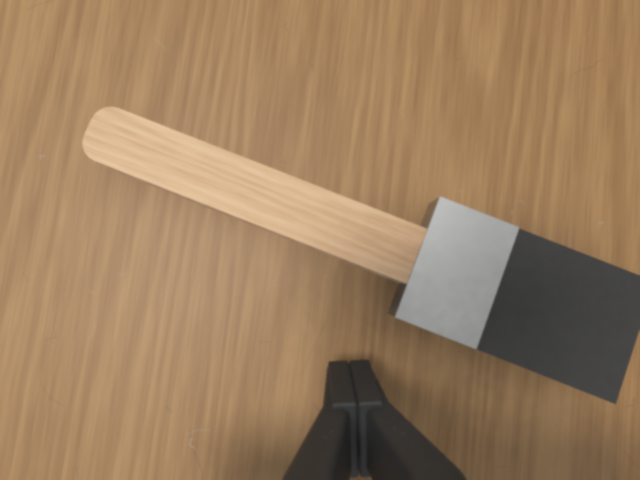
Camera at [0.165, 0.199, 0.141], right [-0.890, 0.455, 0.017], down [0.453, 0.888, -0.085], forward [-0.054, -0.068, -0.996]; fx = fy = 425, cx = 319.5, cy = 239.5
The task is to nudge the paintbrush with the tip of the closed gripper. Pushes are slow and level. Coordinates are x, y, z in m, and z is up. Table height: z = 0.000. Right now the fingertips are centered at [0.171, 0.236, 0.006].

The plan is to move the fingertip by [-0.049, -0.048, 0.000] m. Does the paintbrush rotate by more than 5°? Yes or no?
Yes
